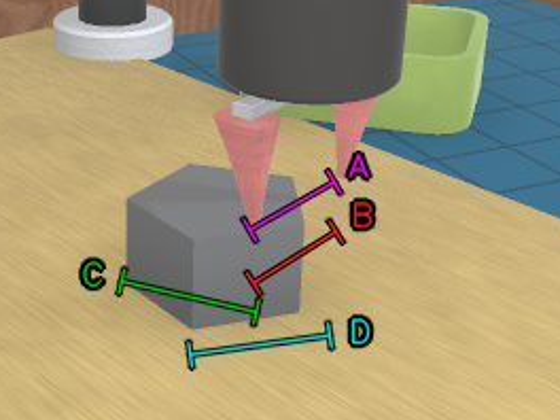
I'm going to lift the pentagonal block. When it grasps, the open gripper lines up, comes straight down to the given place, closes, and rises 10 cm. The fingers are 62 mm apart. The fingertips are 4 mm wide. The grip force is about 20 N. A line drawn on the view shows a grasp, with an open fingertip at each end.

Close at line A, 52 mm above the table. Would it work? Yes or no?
No
